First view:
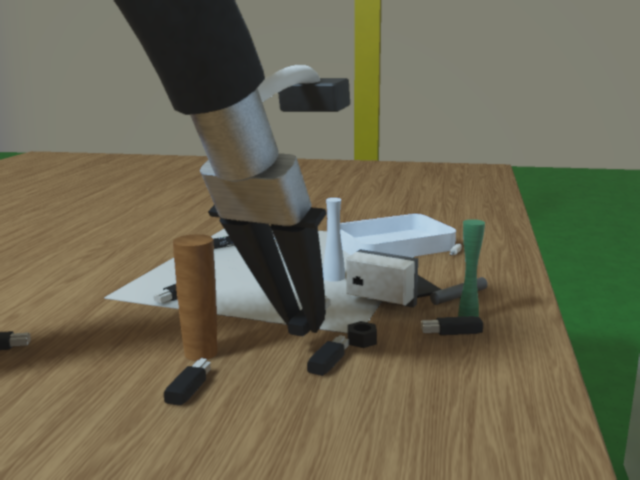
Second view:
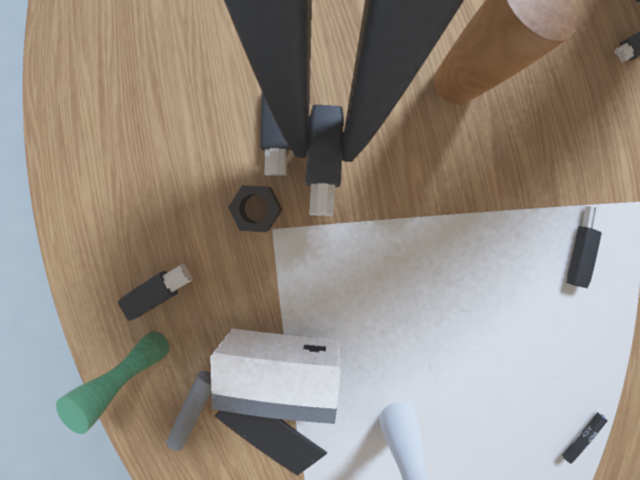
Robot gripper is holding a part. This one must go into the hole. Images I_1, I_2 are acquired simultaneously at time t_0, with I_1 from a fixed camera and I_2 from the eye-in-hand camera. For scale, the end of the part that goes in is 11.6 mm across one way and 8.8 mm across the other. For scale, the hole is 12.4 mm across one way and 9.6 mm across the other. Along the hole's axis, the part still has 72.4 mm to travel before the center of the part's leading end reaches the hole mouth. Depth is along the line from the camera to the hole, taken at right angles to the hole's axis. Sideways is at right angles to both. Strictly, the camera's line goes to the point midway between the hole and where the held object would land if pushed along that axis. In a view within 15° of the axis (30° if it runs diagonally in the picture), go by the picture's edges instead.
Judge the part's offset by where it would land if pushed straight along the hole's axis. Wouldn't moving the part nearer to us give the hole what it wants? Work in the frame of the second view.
No
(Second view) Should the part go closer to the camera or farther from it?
Farther
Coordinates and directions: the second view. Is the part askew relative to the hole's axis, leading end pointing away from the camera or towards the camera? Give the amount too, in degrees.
7° towards
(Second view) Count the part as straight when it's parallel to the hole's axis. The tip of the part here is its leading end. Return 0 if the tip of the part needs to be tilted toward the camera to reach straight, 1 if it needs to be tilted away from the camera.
1
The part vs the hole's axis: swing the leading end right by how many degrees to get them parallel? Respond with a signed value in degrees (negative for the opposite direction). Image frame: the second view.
-1
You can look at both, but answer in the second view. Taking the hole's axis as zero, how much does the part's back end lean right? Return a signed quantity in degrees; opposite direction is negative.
-1
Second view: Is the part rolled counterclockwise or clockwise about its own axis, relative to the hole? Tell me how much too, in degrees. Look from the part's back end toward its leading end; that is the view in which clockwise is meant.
2° counterclockwise
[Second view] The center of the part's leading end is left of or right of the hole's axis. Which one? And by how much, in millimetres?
2.2 mm left
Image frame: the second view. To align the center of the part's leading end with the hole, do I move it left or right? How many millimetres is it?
2.2 mm right
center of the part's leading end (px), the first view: (325, 300)
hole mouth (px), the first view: (357, 281)
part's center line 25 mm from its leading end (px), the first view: (312, 313)
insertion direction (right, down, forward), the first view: [0.49, -0.26, 0.83]
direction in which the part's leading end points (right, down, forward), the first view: [0.46, -0.38, 0.80]
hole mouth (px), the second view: (314, 347)
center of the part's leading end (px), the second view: (321, 215)
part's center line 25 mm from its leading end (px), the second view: (324, 165)
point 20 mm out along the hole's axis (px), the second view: (317, 313)
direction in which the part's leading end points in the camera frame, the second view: [-0.06, 1.00, -0.02]
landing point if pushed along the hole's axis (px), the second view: (310, 351)
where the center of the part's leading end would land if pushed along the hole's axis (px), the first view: (359, 276)
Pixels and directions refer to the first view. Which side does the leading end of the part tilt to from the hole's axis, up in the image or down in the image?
up
